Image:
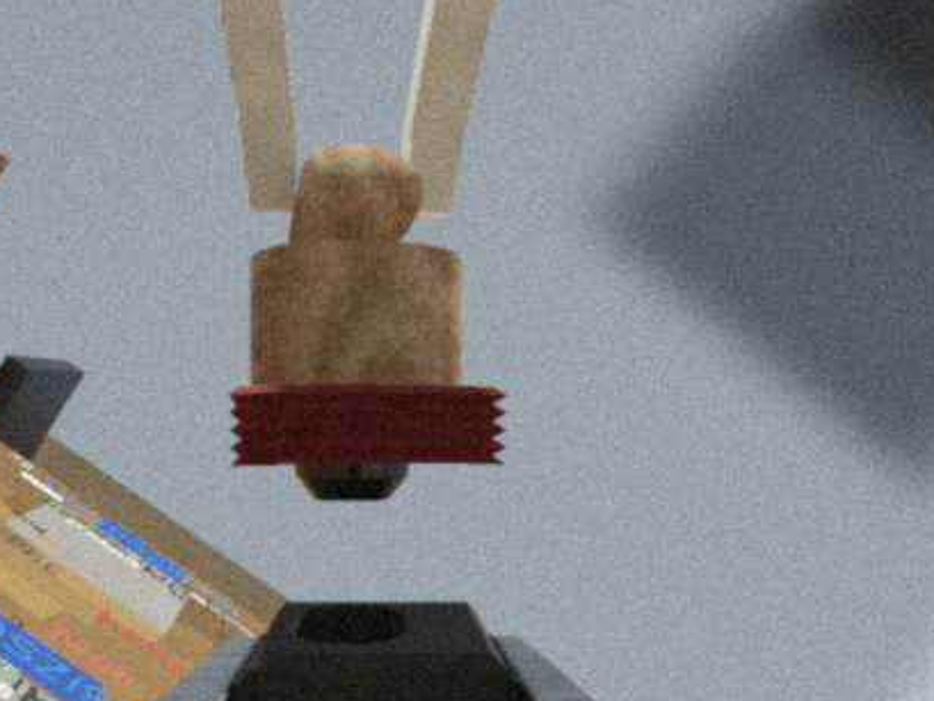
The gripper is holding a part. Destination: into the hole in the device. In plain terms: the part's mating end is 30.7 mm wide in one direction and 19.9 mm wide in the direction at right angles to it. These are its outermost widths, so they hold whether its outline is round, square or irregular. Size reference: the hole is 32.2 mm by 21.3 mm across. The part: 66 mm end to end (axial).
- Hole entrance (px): (349, 622)
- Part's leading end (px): (349, 497)
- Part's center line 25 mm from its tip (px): (349, 363)
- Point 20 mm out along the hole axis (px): (348, 516)
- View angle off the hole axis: 77 deg
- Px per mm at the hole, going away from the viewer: 1.2
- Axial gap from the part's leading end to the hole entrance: 23.4 mm
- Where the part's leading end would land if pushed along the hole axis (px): (350, 619)
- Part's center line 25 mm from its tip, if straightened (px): (349, 363)
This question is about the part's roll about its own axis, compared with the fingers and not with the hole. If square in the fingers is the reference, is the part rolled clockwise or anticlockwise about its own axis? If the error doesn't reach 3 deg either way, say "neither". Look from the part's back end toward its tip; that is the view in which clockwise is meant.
neither
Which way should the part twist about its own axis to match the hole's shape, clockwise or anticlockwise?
Clockwise
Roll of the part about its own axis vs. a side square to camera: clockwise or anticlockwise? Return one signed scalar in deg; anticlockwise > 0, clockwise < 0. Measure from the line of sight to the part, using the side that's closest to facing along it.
+7
